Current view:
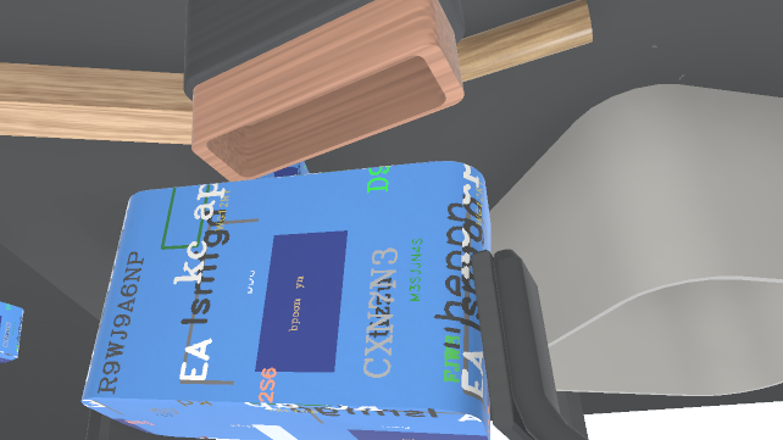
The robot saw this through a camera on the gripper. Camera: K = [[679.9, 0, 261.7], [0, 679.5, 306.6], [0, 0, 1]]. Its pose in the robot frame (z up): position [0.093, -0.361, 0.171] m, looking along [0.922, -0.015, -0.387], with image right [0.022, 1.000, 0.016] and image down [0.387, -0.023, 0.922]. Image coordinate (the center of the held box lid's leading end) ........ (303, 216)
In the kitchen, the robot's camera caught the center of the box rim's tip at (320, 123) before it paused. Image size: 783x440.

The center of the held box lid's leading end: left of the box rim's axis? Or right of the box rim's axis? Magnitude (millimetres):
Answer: left, 3.5 mm
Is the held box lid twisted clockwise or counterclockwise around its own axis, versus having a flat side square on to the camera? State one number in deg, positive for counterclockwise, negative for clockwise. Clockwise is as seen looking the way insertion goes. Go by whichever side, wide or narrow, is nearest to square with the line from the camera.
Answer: 21
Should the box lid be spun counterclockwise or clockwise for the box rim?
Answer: Counterclockwise
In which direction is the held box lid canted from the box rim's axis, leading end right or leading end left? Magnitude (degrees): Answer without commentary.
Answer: right, 8 degrees
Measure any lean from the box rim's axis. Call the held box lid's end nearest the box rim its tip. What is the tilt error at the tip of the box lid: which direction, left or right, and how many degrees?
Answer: Right, 8°
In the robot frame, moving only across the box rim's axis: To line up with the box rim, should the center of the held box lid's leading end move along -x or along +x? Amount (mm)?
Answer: +x, 7.7 mm
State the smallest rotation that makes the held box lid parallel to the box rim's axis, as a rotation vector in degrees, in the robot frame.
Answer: [-8, 0, 0]
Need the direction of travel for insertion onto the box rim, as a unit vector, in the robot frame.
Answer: [0.00, 0.00, -1.00]
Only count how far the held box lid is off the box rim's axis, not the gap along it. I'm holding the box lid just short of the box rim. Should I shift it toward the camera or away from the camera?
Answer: I should shift it away from the camera.
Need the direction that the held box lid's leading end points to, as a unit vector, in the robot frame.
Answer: [-0.01, 0.15, -0.99]
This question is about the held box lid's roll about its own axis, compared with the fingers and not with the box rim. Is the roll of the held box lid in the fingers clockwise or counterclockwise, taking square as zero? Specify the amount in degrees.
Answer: clockwise, 12 degrees
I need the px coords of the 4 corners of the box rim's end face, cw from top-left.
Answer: (186, 146), (435, 39), (468, 99), (235, 186)
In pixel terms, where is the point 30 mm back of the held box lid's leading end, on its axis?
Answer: (279, 411)
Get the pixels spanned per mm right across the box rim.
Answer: 5.8
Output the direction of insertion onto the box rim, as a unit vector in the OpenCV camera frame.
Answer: [-0.02, -0.92, 0.39]
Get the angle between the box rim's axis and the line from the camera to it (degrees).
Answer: 52 degrees
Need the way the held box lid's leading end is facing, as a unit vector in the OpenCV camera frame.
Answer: [0.13, -0.92, 0.37]
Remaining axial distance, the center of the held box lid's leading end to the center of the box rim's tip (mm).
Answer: 22.8 mm
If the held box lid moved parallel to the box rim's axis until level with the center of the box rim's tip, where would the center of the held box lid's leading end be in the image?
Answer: (297, 94)
